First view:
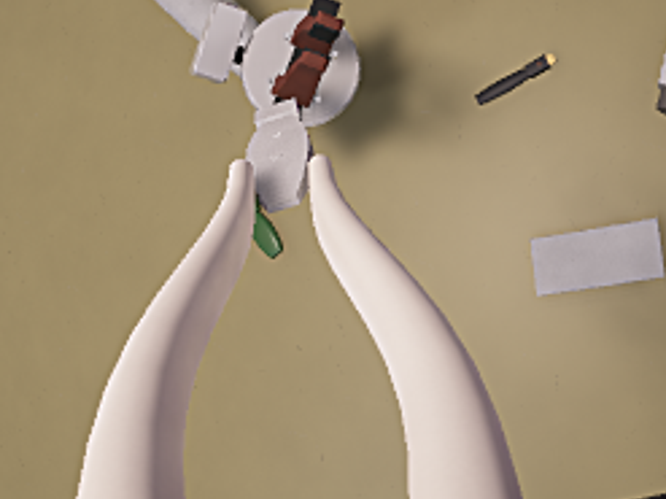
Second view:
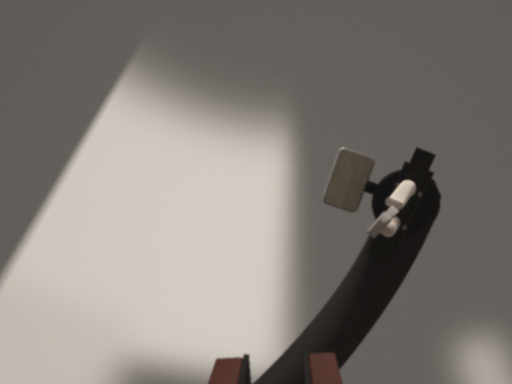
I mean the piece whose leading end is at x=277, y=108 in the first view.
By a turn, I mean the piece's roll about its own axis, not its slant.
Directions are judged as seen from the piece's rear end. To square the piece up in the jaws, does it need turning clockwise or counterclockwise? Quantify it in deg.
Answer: 16° clockwise
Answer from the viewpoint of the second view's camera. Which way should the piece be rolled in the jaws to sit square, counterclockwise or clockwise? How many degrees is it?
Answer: 16° counterclockwise
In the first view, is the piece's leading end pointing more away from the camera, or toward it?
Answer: Away
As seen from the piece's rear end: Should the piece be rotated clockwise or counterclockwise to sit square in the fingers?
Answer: Clockwise
